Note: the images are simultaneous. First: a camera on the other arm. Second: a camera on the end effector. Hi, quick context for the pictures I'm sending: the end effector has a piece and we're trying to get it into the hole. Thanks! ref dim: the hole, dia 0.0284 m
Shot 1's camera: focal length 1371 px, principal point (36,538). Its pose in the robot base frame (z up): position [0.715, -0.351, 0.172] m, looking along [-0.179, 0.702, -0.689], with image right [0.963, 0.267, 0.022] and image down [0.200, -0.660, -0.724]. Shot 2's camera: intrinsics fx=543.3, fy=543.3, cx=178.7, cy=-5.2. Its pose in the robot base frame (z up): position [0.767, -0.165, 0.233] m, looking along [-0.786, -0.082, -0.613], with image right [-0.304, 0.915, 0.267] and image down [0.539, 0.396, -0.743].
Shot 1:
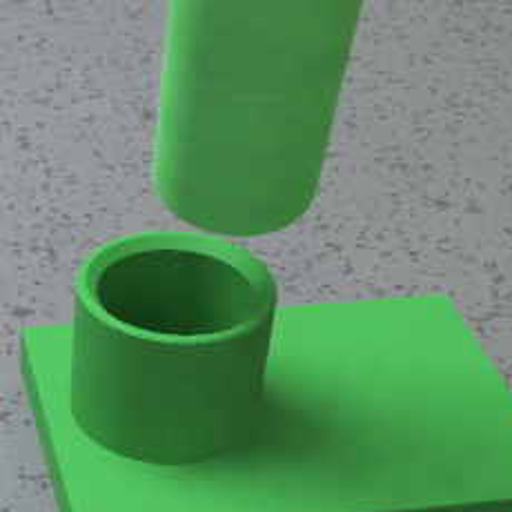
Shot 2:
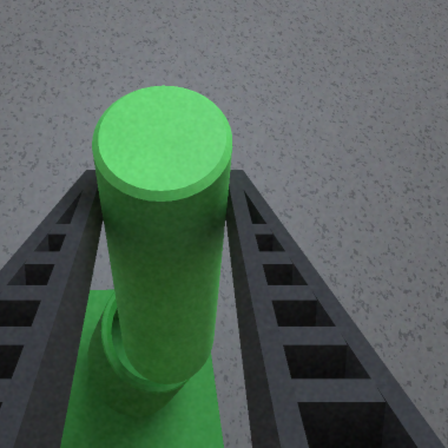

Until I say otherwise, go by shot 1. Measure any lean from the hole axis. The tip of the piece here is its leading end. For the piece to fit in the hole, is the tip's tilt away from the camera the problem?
Yes
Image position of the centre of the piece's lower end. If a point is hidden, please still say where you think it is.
(233,181)
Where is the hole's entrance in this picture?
(176,282)
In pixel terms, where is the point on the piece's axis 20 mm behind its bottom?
(249,86)
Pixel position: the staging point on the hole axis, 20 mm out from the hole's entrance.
(187,180)
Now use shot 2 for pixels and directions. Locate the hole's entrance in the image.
(154,328)
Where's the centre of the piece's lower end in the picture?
(168,332)
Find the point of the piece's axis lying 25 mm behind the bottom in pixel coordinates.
(167,294)
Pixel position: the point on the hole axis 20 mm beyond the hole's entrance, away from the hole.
(170,305)
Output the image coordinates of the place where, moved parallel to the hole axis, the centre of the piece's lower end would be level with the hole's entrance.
(152,354)
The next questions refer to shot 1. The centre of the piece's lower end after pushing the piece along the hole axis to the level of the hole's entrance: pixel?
(219,283)
